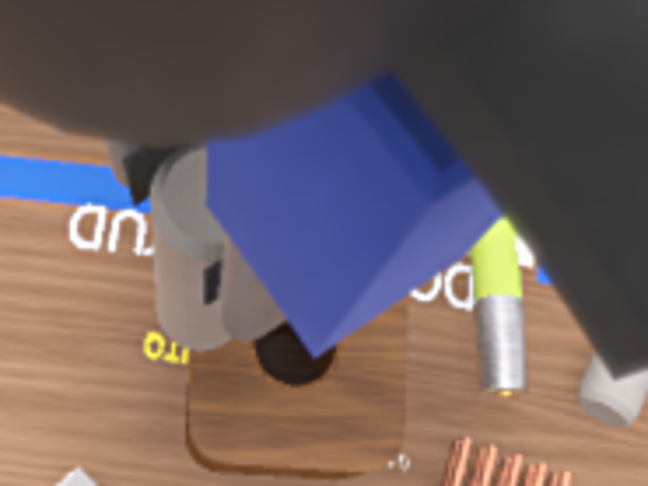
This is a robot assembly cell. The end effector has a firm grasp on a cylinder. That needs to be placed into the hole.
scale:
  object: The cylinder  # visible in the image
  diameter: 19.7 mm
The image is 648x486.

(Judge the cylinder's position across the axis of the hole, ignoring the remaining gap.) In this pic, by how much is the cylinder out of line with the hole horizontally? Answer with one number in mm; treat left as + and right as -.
+24 mm
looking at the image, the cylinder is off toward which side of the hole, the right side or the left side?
the left side
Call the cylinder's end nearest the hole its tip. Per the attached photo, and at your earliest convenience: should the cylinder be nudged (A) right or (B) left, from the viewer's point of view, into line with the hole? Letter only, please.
A
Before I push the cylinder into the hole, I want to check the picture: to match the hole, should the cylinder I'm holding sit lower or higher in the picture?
lower
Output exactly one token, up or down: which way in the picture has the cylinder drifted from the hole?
up
